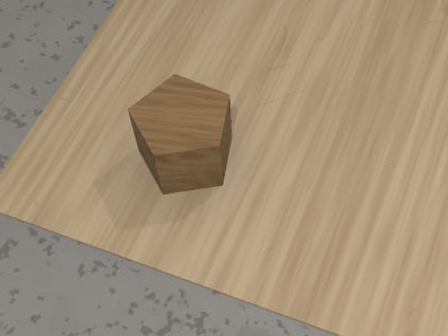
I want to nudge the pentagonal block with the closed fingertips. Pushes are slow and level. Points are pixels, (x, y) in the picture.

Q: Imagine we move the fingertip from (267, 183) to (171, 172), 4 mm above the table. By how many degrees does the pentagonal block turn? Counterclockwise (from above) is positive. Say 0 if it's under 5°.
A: -46
